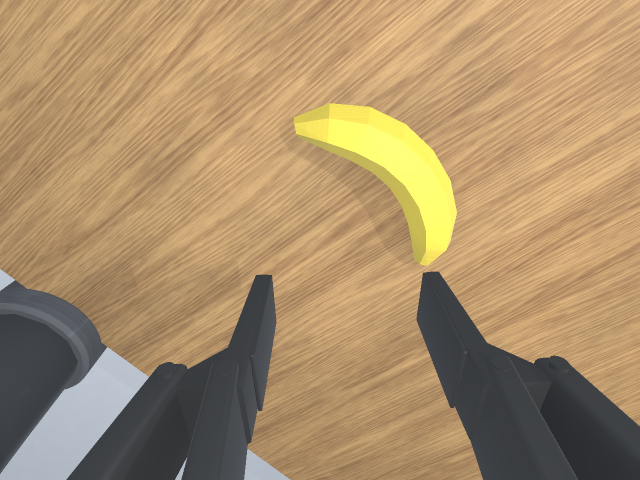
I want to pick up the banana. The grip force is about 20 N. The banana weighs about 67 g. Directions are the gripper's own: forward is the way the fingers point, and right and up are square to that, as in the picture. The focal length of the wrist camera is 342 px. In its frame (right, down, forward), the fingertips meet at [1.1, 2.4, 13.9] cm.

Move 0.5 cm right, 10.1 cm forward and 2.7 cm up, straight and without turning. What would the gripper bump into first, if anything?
The banana

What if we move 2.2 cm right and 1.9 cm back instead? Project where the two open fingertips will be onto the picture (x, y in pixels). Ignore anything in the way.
[330, 330] and [496, 328]

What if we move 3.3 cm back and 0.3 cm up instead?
[261, 356] and [447, 353]
